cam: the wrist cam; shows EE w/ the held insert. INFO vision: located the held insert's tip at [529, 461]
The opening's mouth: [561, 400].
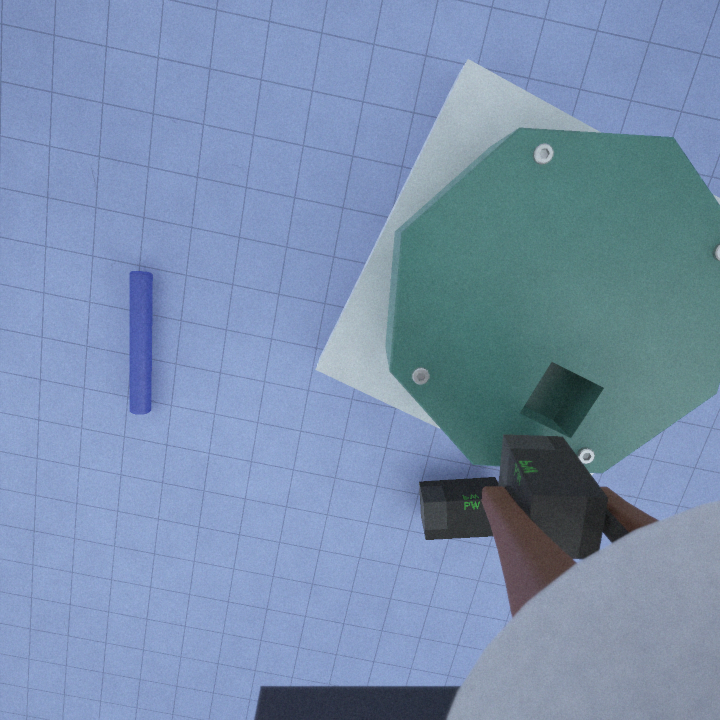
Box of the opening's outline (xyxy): [519, 361, 604, 438]
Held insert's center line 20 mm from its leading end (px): [551, 501]
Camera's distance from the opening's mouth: 15.2 cm
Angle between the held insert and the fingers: 6°
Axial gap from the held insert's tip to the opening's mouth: 5.8 mm
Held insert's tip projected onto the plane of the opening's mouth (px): [523, 452]
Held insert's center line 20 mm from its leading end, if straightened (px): [556, 499]
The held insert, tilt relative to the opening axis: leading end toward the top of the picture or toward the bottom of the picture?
Up
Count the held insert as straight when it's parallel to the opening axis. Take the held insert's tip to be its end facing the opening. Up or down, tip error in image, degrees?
Up 2°
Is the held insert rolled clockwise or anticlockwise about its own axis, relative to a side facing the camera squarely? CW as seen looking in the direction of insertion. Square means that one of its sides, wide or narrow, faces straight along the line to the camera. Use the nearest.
Clockwise
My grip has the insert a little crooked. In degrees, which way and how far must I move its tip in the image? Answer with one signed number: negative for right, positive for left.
3°
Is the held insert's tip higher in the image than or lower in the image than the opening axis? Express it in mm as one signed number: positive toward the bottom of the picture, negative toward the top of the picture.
+15.9
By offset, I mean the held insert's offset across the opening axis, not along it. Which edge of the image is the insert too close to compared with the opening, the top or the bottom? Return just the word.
bottom
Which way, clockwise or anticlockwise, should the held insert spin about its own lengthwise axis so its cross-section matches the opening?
Clockwise
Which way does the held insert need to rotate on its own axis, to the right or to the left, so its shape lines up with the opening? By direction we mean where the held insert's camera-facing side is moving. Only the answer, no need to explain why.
Right
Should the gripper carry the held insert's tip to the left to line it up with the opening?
No
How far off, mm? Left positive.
9.2 mm
